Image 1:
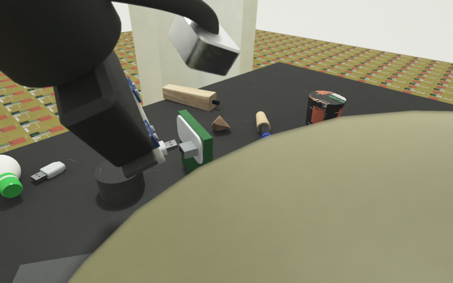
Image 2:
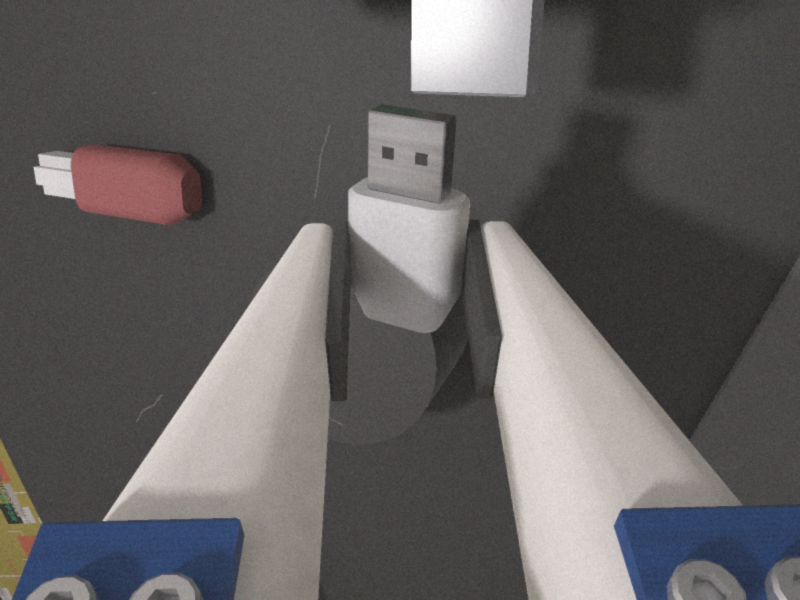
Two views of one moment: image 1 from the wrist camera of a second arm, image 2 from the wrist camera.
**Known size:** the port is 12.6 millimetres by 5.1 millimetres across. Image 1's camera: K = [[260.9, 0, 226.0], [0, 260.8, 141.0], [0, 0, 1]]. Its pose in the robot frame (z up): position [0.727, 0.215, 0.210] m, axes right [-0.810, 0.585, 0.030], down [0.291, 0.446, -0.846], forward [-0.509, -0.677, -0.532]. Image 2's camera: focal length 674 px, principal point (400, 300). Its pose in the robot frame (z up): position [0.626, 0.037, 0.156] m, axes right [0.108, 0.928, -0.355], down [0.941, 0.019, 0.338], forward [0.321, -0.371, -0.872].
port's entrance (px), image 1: (181, 151)
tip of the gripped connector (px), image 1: (176, 143)
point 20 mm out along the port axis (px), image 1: (162, 156)
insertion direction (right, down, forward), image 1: [0.88, -0.23, 0.42]
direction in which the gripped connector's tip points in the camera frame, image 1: [0.91, -0.31, 0.28]
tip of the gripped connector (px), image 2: (412, 112)
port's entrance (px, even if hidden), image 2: (475, 93)
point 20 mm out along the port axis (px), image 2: (469, 227)
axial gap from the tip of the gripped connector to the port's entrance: 2 mm
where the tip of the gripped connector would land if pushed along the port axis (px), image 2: (412, 94)
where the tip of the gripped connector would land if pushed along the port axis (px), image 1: (178, 143)

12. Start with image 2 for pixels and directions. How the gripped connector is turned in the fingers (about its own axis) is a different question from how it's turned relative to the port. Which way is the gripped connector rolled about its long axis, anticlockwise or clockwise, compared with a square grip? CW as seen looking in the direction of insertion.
anticlockwise

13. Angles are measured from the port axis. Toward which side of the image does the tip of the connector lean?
Right

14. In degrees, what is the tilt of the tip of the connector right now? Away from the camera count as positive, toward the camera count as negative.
-10°

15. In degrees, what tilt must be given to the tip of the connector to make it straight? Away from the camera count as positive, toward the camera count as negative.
+10°

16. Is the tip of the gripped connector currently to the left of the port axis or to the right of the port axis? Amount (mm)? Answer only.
left, 9 mm

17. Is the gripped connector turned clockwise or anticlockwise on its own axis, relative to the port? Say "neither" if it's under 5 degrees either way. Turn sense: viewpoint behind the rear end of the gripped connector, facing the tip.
neither

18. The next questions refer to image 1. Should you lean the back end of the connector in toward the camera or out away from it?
toward

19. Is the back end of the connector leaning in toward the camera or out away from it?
away
